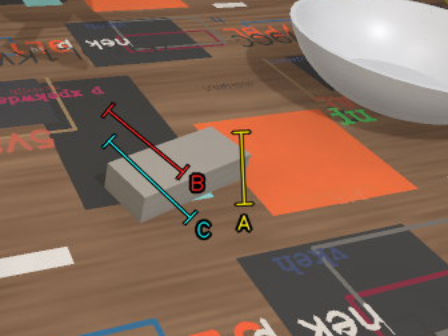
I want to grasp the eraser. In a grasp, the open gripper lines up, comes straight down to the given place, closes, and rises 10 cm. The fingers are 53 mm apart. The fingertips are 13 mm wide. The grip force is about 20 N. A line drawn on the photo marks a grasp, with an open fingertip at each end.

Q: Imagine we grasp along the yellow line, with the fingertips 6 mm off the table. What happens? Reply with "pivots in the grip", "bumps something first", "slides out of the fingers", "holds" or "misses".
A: slides out of the fingers
